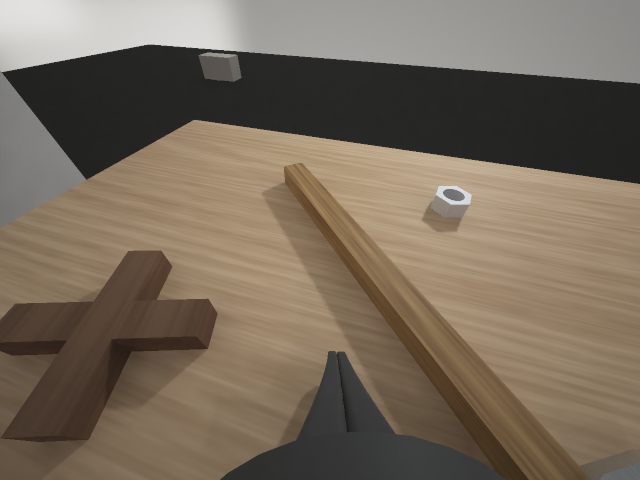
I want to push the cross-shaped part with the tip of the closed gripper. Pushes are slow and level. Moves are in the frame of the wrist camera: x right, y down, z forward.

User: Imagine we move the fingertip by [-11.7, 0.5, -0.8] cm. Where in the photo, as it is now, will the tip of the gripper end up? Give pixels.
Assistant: [69, 378]

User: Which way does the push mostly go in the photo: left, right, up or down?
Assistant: left

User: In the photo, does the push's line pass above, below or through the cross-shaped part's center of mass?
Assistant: Below it

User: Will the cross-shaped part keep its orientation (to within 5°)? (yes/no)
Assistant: no

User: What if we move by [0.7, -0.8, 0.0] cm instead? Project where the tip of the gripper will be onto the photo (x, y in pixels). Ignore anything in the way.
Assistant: [351, 340]

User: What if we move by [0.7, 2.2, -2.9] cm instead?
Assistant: [361, 461]
